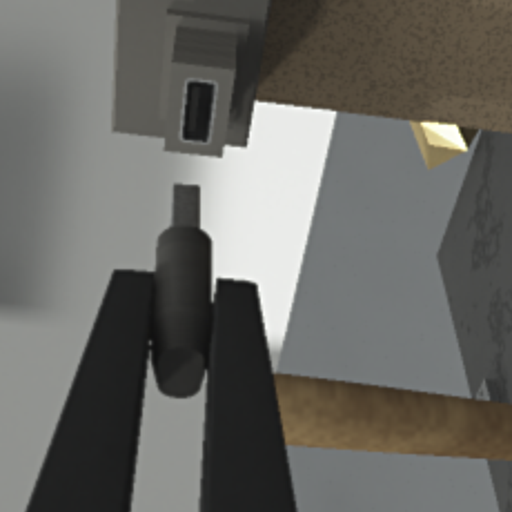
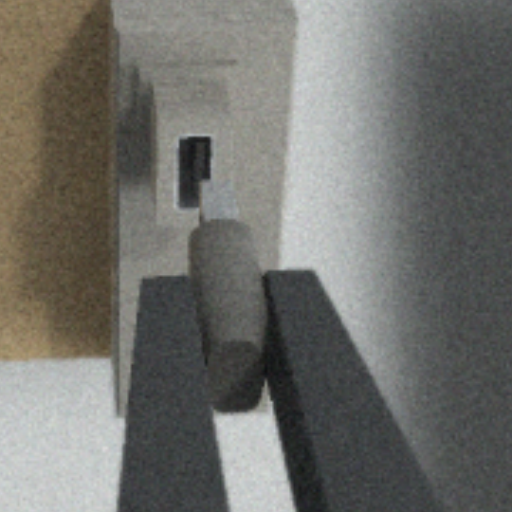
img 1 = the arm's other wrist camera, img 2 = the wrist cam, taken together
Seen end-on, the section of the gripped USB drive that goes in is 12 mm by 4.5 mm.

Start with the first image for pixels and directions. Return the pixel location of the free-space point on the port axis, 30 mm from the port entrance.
(188,217)
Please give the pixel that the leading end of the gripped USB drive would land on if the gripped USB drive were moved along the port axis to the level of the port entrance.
(191,137)
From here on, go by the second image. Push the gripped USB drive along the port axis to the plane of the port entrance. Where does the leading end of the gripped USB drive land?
(199,140)
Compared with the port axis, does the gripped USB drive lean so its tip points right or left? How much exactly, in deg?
right, 2°
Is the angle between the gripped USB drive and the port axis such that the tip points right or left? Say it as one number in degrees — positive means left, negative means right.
-2
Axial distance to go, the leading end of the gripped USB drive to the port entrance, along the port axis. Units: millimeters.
22.0 mm
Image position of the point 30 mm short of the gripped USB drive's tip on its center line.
(231,347)
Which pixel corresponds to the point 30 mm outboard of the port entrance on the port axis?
(215,283)
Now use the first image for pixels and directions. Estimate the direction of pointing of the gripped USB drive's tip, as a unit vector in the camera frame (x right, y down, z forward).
[-0.01, -0.73, 0.68]
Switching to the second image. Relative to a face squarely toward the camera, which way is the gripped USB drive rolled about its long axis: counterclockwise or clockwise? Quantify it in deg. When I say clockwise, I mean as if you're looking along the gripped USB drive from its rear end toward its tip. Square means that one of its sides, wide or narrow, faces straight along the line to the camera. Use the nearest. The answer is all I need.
clockwise, 6°
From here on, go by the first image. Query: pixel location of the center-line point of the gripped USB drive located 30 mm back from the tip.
(181,342)
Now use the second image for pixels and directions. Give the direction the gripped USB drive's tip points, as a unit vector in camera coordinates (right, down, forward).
[0.06, -0.58, 0.82]
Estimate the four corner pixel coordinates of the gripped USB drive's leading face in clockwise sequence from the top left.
(199,180), (232,179), (231,253), (198,254)
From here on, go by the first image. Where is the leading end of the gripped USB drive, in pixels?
(184,211)
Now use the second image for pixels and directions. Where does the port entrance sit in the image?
(194,173)
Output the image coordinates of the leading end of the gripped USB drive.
(215,217)
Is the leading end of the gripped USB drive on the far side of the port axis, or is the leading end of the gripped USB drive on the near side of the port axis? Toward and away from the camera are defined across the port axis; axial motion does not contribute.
near side
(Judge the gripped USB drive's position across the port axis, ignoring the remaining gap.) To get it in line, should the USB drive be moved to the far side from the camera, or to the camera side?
To the far side from the camera, 5.3 mm.
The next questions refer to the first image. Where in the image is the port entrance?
(198,112)
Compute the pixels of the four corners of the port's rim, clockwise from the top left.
(187,80), (215,83), (208,142), (181,139)
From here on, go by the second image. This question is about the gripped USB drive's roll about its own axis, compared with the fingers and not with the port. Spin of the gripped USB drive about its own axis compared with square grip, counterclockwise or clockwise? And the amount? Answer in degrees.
0°
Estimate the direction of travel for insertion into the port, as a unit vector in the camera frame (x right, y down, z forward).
[0.01, -0.58, 0.82]
